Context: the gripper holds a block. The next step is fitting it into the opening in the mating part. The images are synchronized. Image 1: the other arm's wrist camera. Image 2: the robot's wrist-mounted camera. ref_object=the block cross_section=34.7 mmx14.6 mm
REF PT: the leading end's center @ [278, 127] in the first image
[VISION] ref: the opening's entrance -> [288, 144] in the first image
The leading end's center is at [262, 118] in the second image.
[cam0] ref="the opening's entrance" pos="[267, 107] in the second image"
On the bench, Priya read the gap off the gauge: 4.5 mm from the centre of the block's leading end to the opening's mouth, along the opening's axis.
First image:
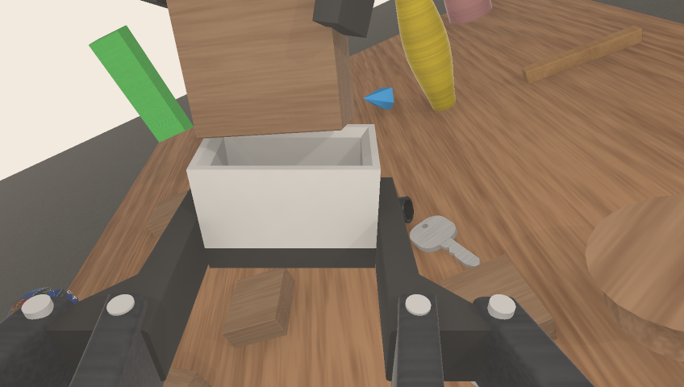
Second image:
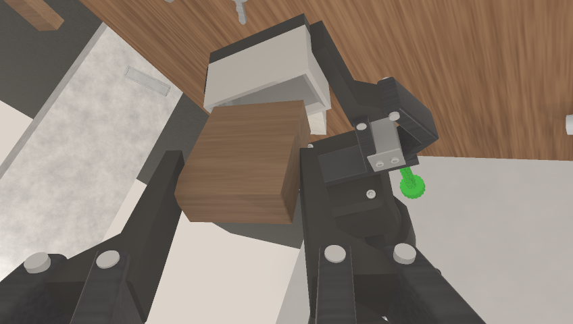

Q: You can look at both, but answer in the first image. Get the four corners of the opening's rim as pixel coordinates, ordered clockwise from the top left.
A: [222, 130], [360, 130], [363, 161], [207, 161]
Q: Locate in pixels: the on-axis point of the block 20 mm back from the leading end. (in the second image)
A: [249, 156]
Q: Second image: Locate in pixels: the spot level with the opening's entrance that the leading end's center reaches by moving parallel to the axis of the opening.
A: [262, 109]
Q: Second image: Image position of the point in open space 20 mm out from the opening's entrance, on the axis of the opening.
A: [267, 151]
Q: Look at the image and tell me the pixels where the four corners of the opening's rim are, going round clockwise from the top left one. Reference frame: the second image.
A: [217, 109], [302, 79], [319, 105], [238, 131]
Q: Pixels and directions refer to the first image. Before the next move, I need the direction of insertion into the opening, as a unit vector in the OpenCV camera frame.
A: [0.00, 0.82, 0.57]
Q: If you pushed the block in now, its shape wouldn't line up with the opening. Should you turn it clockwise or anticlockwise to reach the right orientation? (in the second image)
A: Turn it anticlockwise.
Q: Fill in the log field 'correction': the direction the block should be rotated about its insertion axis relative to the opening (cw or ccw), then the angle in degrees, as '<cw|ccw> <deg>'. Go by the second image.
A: ccw 11
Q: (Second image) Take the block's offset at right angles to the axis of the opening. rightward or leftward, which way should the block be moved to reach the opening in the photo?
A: rightward
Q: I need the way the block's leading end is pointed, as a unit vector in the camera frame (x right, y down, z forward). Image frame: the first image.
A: [0.10, 0.93, 0.34]
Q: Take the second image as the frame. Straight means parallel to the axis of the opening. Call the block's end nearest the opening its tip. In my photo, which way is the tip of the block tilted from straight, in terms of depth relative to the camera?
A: Away from the camera
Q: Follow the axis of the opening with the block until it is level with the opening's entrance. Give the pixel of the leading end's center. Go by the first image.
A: [279, 144]
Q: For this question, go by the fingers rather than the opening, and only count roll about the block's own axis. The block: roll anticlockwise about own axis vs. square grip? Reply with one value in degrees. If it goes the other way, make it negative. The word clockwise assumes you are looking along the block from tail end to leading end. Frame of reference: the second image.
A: +13
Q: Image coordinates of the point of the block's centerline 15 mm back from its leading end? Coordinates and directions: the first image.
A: [267, 62]
